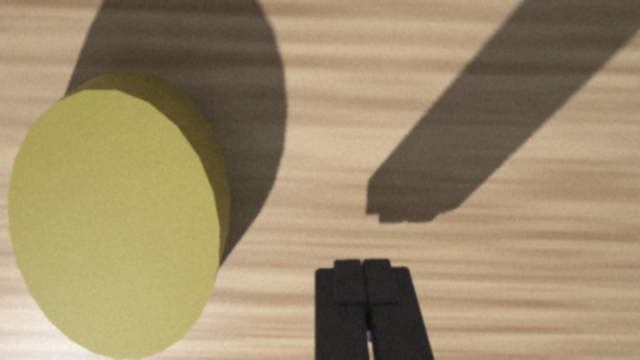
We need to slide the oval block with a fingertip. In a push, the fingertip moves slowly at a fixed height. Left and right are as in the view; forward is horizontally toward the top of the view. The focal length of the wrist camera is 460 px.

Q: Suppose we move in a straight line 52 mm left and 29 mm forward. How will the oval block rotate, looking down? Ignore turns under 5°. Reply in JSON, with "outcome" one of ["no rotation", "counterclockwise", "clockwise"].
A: {"outcome": "counterclockwise"}

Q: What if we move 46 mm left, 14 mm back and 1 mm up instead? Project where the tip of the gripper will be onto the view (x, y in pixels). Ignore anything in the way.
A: [188, 322]
